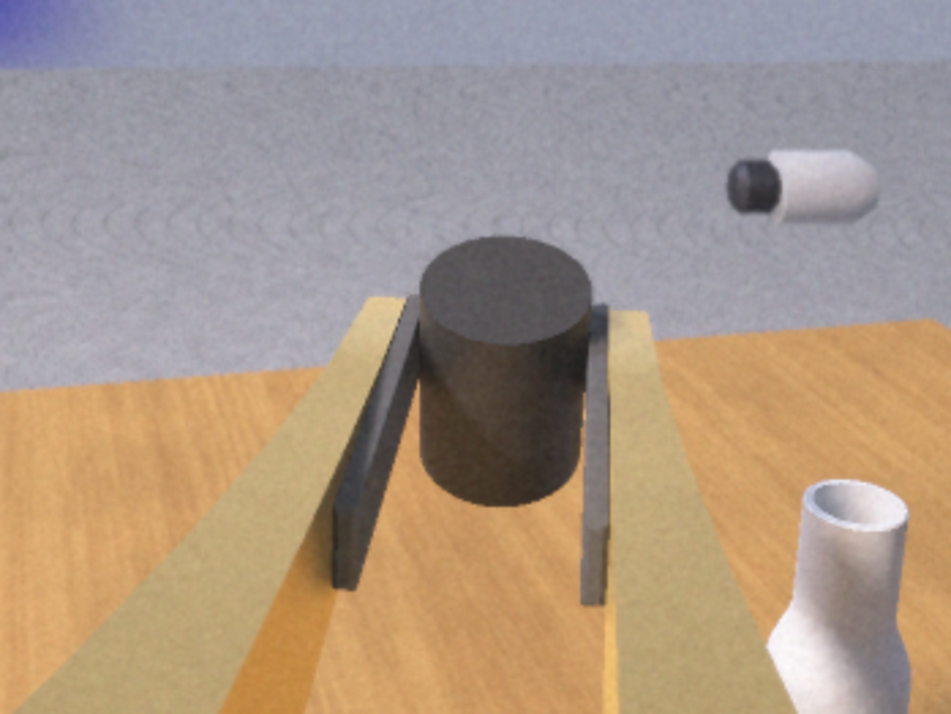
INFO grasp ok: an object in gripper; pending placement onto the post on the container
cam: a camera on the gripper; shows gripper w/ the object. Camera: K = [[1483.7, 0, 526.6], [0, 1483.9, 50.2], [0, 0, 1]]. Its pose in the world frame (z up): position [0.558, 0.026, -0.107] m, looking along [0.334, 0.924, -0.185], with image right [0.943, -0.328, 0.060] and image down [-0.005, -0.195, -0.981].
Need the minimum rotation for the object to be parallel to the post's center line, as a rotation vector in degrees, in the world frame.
[-17, 7, 0]

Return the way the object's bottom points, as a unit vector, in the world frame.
[0.12, 0.29, -0.95]

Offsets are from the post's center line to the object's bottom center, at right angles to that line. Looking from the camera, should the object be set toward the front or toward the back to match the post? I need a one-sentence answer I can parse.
It should be set toward the back.

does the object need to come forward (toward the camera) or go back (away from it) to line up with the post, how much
back, 10.4 mm

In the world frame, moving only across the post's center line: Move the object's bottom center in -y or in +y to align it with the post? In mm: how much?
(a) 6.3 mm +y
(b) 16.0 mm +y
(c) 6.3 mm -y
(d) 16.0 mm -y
c

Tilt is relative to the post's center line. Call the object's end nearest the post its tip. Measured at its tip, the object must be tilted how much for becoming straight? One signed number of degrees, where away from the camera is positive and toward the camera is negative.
-18°

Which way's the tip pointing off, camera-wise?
Away from the camera.

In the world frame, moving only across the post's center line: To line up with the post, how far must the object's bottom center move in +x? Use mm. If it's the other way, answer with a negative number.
34.7

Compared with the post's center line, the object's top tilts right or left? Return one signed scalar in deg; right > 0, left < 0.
1
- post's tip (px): (855, 503)
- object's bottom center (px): (499, 448)
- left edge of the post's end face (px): (803, 496)
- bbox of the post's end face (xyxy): [803, 478, 908, 529]
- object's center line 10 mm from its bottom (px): (503, 365)
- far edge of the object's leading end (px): (513, 394)
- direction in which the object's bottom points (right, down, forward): [-0.04, 0.87, 0.49]

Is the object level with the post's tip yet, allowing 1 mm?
no
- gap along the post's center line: 6.2 mm
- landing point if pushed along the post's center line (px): (496, 510)
